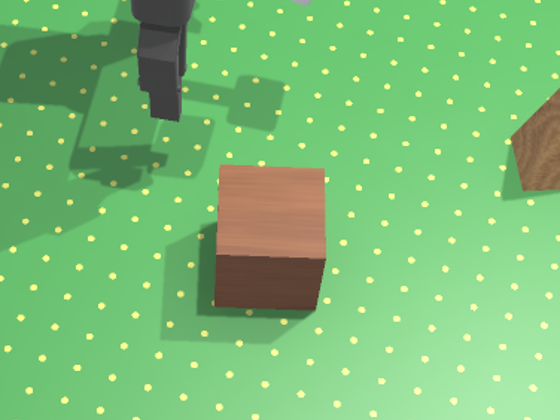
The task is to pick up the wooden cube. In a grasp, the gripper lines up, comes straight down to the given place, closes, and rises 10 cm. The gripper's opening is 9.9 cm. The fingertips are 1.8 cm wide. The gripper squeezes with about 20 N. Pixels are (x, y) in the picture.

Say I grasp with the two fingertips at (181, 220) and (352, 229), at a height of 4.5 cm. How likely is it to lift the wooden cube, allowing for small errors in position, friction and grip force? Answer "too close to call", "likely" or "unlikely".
likely
